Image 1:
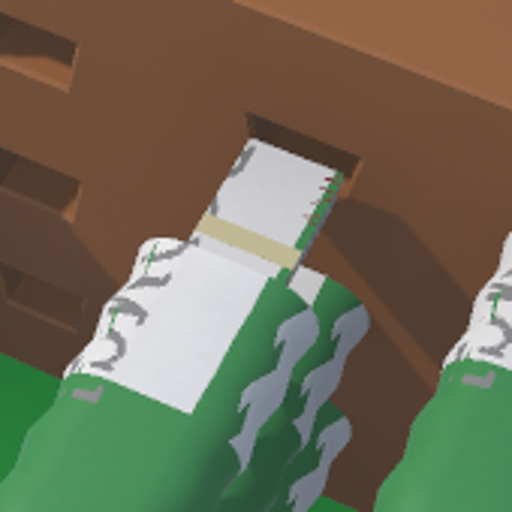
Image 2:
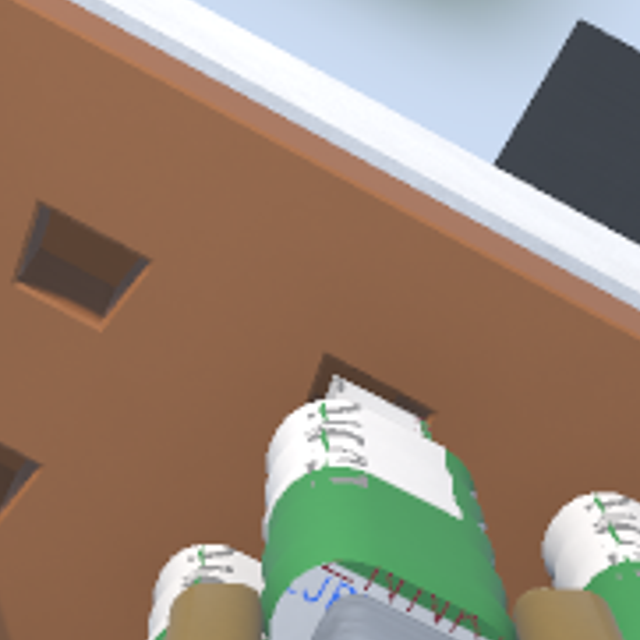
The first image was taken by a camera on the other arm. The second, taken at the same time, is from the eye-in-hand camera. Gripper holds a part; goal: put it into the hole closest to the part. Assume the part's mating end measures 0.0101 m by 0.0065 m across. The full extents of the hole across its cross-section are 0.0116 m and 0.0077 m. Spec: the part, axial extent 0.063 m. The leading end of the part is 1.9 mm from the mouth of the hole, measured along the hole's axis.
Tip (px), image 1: [296, 175]
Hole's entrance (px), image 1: [301, 161]
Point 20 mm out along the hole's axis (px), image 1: [212, 313]
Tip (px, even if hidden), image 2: [364, 425]
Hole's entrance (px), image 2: [360, 419]
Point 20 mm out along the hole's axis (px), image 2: [368, 492]
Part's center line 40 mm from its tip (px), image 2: [385, 598]
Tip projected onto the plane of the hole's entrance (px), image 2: [363, 419]
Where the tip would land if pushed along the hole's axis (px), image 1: [305, 161]

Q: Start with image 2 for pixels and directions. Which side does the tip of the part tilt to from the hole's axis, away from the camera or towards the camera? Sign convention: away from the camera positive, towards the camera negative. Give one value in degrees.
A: 0

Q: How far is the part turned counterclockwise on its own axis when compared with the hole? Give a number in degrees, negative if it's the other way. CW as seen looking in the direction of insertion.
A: 1

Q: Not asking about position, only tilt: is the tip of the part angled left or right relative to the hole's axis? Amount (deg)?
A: 0 degrees
